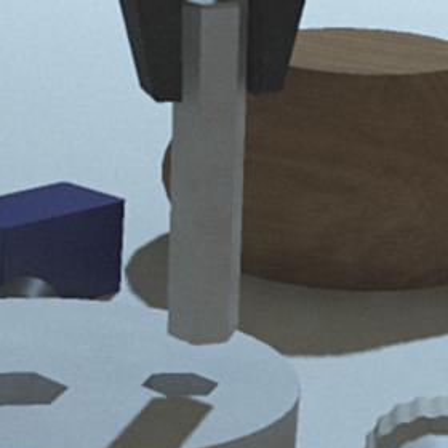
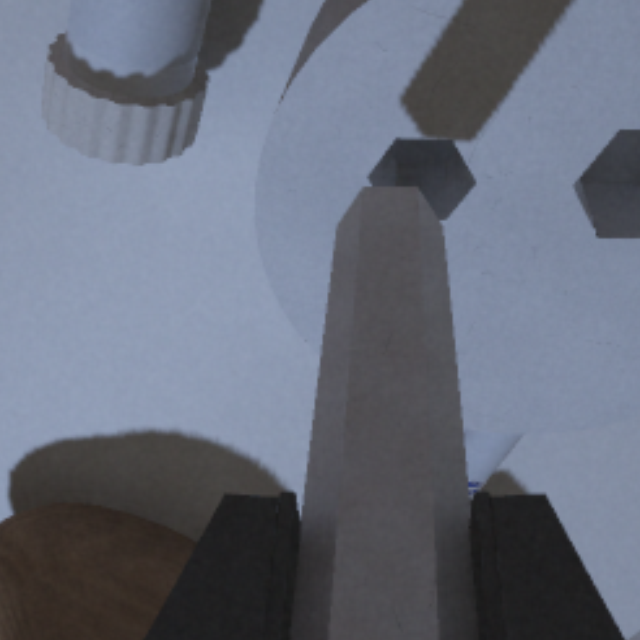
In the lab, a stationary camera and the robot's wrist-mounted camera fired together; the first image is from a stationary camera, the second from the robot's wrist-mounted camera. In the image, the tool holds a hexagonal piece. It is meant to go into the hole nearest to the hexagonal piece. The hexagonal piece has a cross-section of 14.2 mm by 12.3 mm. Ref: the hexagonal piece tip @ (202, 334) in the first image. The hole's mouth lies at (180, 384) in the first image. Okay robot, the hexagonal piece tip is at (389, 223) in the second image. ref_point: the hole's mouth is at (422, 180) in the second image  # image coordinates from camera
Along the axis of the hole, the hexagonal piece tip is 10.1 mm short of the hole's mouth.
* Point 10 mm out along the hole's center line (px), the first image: (182, 336)
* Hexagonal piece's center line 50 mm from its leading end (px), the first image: (209, 89)
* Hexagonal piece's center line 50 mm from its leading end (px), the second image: (385, 534)
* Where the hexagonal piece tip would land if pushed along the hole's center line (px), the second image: (393, 183)
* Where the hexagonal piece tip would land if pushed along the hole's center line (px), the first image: (199, 382)
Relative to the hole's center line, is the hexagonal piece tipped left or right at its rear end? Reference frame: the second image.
Right
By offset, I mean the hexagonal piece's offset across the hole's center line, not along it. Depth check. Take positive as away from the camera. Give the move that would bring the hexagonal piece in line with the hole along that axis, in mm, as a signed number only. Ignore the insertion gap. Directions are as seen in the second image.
-0.8
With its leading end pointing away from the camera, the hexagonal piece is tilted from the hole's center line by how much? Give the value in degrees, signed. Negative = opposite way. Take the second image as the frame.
3
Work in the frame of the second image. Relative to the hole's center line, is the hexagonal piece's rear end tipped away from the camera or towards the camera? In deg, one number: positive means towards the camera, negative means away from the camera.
3
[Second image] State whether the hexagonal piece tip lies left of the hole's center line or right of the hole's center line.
Left
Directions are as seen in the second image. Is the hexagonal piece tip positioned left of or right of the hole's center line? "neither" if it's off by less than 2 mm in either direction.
Left
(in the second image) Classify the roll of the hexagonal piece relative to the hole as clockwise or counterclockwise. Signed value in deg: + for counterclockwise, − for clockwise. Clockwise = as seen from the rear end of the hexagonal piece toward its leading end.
2
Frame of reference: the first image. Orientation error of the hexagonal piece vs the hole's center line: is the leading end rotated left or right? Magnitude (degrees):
Right, 2°
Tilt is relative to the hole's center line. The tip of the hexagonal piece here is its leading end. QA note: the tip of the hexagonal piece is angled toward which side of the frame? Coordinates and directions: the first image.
Right
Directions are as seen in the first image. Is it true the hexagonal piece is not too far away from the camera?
No
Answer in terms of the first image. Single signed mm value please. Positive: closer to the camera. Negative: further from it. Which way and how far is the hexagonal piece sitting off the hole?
-1.7
